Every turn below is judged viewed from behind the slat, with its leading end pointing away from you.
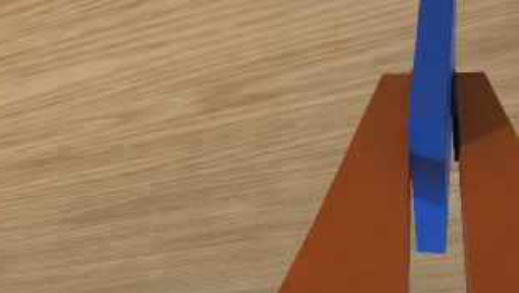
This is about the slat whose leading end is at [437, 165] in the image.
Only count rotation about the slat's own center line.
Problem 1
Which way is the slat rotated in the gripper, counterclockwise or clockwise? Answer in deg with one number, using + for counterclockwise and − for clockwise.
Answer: -5
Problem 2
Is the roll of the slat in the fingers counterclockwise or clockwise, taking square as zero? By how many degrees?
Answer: 5 degrees clockwise
